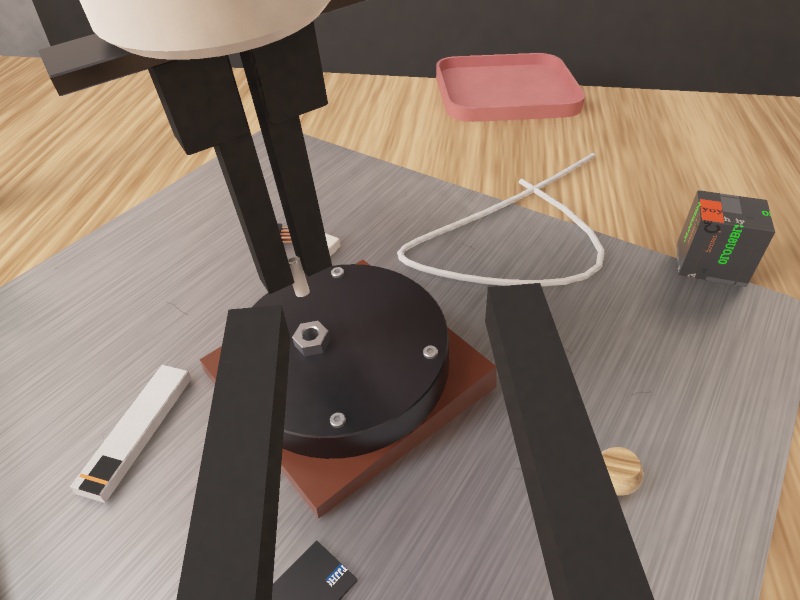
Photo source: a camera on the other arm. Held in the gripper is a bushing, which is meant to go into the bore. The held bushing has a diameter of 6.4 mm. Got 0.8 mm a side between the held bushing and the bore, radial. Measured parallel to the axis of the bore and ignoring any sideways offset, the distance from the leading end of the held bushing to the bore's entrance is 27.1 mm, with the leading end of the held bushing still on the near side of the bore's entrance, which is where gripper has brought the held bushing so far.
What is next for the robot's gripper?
Tilt the bushing's back end 11° to the near side, pivoting on its leading end. Shift the bushing 2 mm left. Then slide it straight in.
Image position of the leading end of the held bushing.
x=302, y=292
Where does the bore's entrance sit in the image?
x=310, y=333
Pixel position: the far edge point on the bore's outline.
x=308, y=327
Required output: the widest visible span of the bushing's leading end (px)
14 px
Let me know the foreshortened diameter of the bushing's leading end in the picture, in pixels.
8 px
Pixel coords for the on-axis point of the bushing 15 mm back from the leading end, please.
x=293, y=265
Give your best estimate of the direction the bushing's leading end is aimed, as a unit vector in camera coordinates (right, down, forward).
[0.16, 0.79, 0.59]
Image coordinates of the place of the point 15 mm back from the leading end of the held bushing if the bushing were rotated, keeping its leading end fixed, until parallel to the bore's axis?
x=295, y=268
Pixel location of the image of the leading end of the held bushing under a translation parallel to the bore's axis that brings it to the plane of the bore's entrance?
x=313, y=331
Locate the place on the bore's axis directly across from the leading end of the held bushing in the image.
x=298, y=294
